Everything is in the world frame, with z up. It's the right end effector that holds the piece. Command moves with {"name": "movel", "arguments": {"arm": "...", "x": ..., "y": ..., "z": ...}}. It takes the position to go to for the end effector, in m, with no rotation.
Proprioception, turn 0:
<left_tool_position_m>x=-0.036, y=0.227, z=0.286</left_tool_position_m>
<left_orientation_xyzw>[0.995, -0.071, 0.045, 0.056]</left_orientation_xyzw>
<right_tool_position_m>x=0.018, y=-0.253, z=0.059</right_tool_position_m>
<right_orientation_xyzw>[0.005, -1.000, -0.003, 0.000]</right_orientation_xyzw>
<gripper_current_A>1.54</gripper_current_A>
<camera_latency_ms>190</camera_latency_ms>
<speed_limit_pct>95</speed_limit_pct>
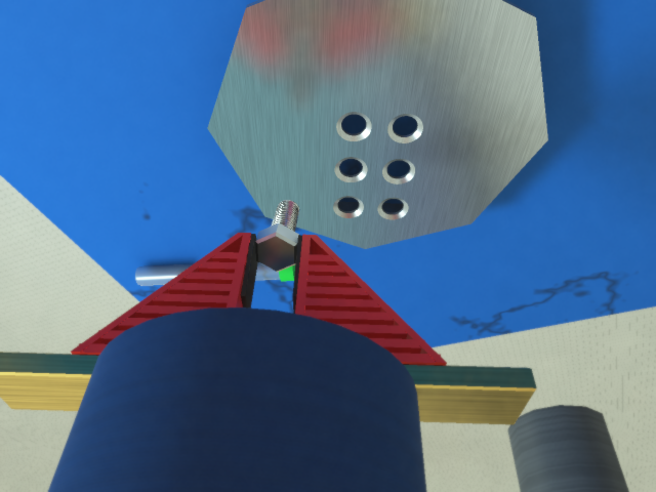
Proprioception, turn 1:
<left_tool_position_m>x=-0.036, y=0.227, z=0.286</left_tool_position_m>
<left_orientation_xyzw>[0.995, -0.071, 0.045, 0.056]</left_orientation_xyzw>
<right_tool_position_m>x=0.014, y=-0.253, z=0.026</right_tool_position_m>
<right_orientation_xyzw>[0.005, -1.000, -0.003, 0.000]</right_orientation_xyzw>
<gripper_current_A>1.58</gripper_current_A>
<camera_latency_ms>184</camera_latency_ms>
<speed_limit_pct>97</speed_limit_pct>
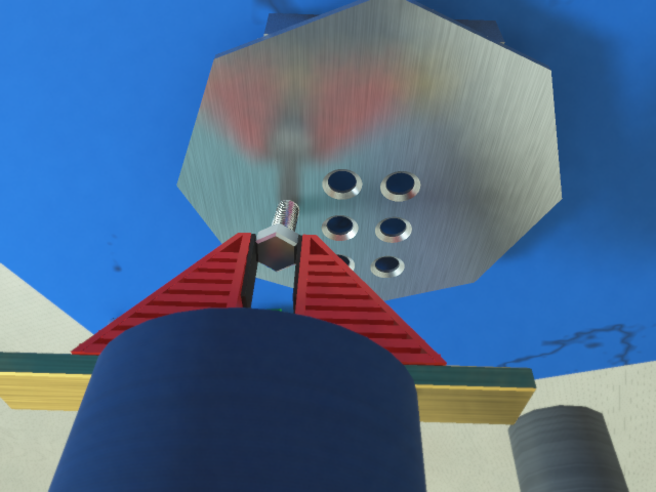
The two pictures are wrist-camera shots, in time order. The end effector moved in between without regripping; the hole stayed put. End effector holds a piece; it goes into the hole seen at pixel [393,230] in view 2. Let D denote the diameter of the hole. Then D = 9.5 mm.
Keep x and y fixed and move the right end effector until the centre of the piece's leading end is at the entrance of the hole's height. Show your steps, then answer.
Now at x=0.014, y=-0.253, z=0.026
Move by x=0.000, y=0.000, z=-0.001
x: 0.014 + 0.000 = 0.014
y: -0.253 + 0.000 = -0.253
z: 0.026 - 0.001 = 0.025
Answer: {"name": "movel", "arguments": {"arm": "right", "x": 0.014, "y": -0.253, "z": 0.025}}
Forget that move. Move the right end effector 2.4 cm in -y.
{"name": "movel", "arguments": {"arm": "right", "x": 0.014, "y": -0.277, "z": 0.026}}
